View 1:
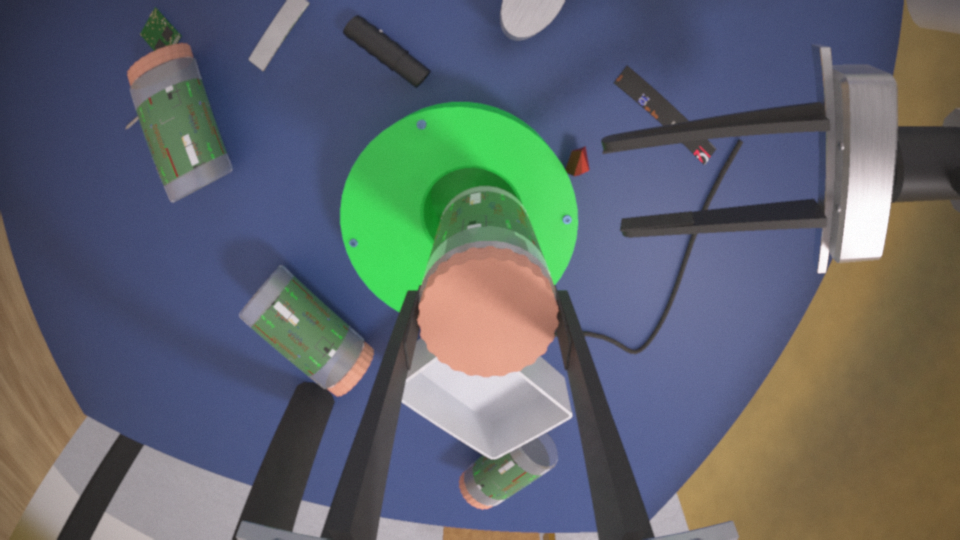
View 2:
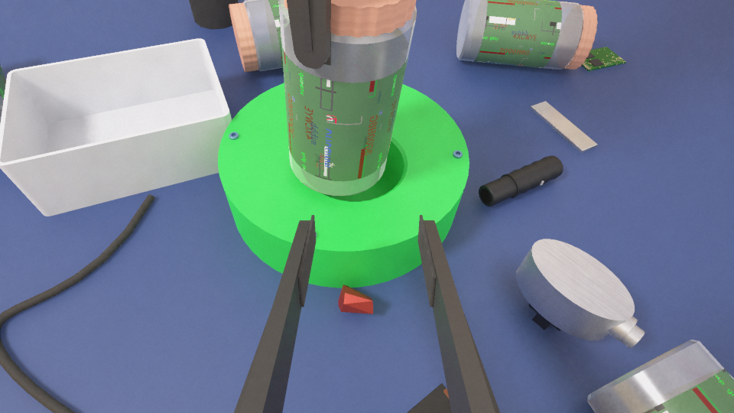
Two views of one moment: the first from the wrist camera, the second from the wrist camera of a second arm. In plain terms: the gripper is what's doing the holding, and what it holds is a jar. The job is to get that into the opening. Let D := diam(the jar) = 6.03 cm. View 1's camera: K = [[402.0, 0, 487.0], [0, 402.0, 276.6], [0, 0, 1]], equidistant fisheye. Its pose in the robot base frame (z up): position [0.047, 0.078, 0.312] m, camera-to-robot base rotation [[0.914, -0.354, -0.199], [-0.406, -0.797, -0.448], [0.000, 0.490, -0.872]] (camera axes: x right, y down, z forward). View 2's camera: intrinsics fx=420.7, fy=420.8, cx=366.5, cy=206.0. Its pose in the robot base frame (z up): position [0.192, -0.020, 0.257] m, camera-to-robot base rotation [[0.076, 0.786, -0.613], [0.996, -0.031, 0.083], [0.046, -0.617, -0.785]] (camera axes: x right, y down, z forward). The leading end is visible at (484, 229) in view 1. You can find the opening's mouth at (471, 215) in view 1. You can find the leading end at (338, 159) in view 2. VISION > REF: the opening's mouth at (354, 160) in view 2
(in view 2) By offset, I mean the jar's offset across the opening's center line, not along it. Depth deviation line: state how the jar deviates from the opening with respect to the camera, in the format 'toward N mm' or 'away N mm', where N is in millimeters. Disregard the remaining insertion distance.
toward 5.6 mm

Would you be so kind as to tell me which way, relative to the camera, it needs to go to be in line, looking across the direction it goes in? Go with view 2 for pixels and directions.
Away from the camera

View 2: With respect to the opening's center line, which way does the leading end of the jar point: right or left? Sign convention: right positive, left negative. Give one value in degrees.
-3

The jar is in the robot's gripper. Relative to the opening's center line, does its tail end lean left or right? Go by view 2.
right

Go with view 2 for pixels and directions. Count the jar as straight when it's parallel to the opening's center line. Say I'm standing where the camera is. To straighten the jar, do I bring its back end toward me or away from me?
Away

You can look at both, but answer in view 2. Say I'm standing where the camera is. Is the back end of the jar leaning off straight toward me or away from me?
Toward
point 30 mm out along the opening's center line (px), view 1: (469, 233)
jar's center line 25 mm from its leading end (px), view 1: (485, 243)
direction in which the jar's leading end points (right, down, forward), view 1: [-0.02, -0.43, 0.90]
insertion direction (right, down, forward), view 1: [0.00, -0.49, 0.87]
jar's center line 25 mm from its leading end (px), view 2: (340, 131)
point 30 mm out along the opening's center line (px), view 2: (355, 124)
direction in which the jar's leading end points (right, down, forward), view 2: [-0.10, 0.58, 0.81]
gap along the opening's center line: 5.8 mm
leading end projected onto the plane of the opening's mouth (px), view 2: (338, 166)
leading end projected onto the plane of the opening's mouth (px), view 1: (485, 226)
